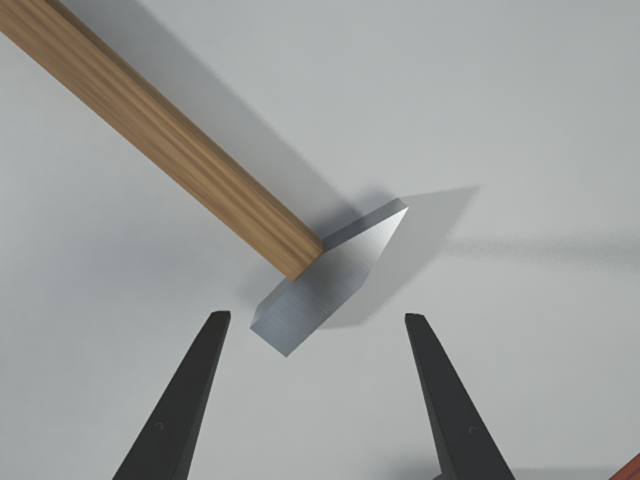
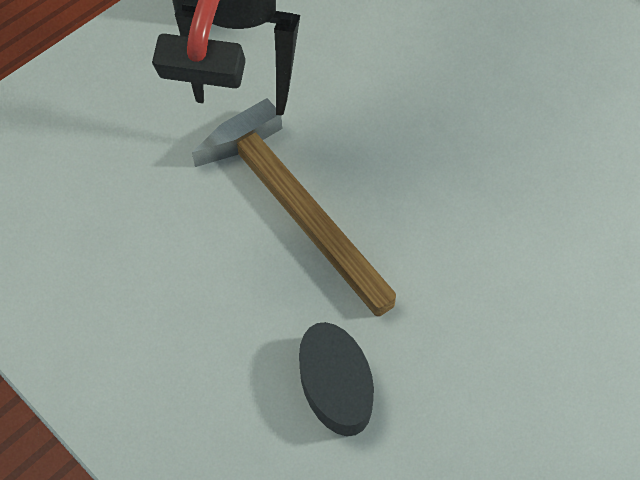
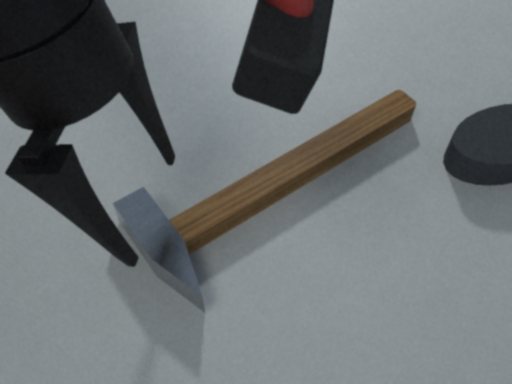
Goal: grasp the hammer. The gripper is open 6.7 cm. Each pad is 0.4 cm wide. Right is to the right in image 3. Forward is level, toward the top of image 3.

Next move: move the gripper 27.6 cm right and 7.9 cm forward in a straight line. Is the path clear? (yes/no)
yes
